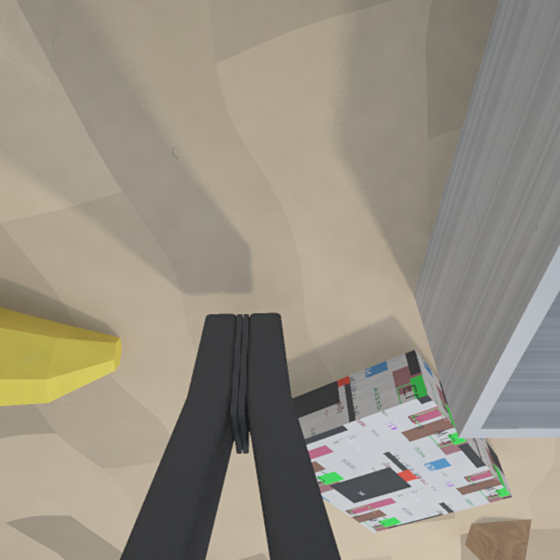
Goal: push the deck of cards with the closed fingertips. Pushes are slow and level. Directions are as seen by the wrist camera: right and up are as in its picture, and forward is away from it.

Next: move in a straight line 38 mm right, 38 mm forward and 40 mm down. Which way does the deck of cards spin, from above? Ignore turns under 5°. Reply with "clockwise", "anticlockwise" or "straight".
straight

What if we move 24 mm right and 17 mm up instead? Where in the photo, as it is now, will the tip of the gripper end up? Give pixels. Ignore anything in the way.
(328, 276)

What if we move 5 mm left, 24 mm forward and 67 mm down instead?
(236, 523)

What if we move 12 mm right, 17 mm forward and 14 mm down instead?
(286, 371)
